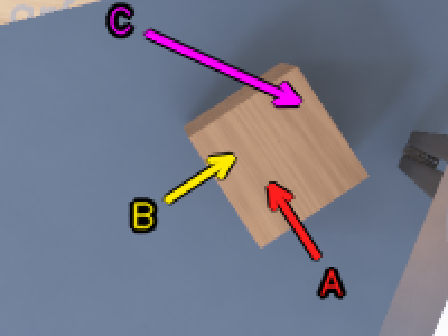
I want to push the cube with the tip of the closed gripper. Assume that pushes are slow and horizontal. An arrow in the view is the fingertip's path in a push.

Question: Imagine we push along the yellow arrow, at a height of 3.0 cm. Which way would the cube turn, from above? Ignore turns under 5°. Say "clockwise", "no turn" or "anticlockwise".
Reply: clockwise
